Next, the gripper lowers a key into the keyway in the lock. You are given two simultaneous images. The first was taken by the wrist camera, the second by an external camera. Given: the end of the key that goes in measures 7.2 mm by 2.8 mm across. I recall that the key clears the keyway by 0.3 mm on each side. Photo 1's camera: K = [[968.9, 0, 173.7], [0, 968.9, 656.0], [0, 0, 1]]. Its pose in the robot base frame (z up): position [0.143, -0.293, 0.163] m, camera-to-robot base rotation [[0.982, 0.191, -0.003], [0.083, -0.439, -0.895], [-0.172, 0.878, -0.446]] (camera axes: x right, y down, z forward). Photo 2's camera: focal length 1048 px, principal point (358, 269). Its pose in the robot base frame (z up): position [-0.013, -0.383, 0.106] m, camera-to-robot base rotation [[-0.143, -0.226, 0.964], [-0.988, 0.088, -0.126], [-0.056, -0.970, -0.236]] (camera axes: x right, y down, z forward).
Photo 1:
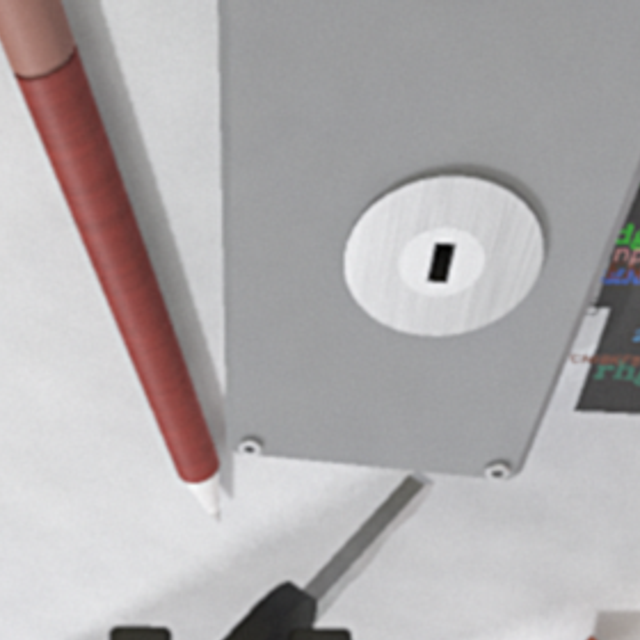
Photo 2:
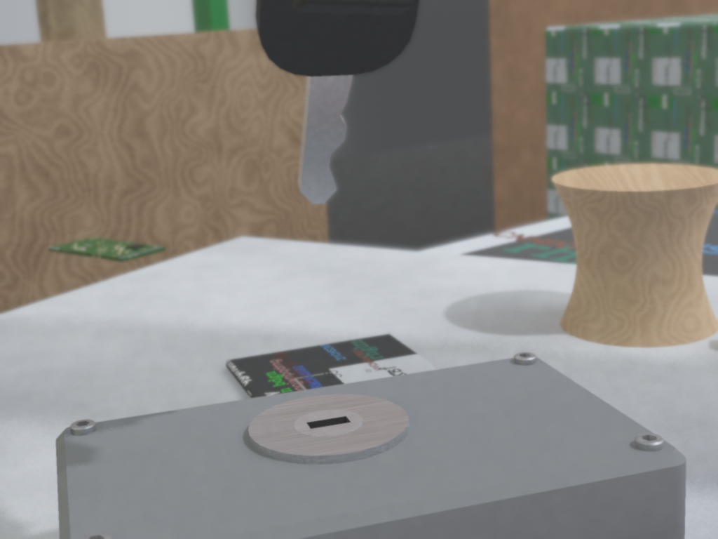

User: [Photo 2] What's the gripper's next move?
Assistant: Tilt the key's rear end 7° to the left and 31° away from the viewer, pivoting on its tip. Turn it 2° anticlockwise, as seen from its rear end. Move the key 0.7 mm to the left. Then guide it straight in.
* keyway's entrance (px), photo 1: (441, 263)
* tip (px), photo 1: (424, 481)
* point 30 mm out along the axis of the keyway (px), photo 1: (431, 407)
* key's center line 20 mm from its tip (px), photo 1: (337, 576)
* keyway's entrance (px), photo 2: (328, 422)
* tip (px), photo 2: (317, 198)
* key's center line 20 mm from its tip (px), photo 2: (327, 106)
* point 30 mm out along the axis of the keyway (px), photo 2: (318, 268)
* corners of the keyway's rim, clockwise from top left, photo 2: (306, 422), (346, 416), (351, 422), (310, 429)
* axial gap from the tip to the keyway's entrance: 42.9 mm
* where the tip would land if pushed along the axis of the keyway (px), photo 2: (332, 422)
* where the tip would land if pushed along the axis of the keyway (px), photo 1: (439, 266)
